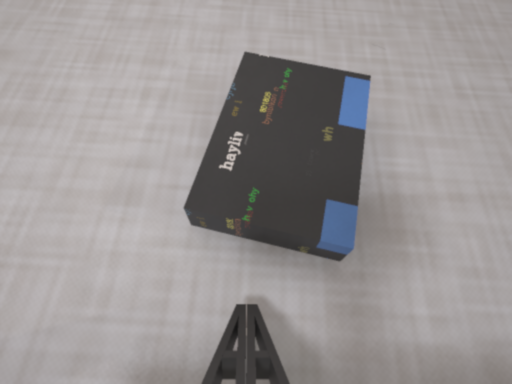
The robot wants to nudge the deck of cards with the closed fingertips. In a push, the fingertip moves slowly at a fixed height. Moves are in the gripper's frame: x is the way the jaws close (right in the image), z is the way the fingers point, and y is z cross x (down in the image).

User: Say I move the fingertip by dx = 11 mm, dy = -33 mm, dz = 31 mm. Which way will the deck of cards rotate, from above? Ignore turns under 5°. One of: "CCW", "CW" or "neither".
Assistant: neither

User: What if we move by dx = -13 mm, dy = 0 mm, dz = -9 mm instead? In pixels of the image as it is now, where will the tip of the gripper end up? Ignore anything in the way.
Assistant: [205, 332]
